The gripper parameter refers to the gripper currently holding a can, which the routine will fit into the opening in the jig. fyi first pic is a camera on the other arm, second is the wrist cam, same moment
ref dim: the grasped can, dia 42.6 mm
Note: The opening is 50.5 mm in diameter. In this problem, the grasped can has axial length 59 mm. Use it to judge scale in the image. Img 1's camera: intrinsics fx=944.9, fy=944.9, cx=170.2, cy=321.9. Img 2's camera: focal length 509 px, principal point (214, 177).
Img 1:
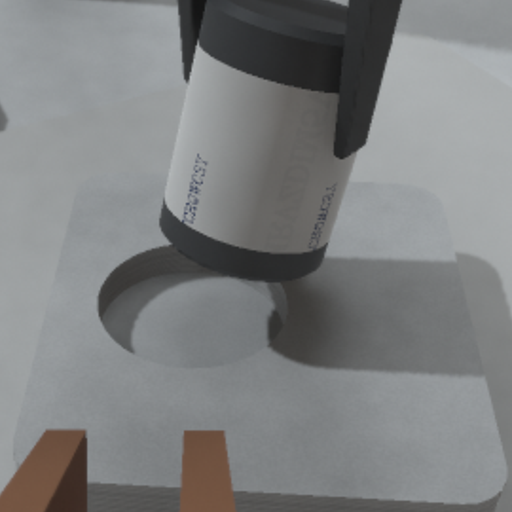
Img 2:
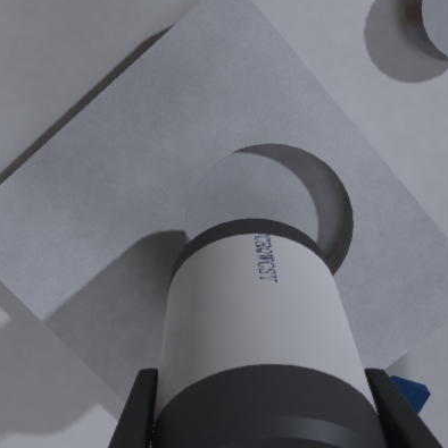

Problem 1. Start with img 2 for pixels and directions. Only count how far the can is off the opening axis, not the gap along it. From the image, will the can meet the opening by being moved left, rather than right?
No

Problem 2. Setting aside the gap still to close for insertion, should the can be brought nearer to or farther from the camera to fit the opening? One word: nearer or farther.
nearer

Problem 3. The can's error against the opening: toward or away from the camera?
Away

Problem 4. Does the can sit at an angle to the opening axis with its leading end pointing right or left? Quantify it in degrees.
Right, 4°

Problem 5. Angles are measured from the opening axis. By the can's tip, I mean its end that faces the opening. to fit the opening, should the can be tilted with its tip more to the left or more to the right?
left

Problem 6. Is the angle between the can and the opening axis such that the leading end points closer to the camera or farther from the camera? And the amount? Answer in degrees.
Closer, 16°

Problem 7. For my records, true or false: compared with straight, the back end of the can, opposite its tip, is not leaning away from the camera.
False
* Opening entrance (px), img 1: (192, 301)
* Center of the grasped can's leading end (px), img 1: (239, 244)
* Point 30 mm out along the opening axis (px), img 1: (194, 208)
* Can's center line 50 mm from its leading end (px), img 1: (291, 50)
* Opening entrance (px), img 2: (269, 227)
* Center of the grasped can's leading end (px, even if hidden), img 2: (249, 281)
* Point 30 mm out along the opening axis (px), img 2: (282, 263)
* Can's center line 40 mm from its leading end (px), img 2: (262, 410)
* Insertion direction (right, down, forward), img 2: [0.00, -0.19, 0.98]
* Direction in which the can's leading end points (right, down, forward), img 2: [0.00, -0.46, 0.89]
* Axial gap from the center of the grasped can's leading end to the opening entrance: 17.4 mm
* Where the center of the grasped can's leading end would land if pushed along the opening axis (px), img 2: (245, 258)
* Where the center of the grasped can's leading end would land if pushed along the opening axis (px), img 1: (236, 295)

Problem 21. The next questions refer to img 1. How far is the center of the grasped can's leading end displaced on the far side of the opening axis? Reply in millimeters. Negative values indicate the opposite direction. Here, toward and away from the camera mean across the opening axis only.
+2.9
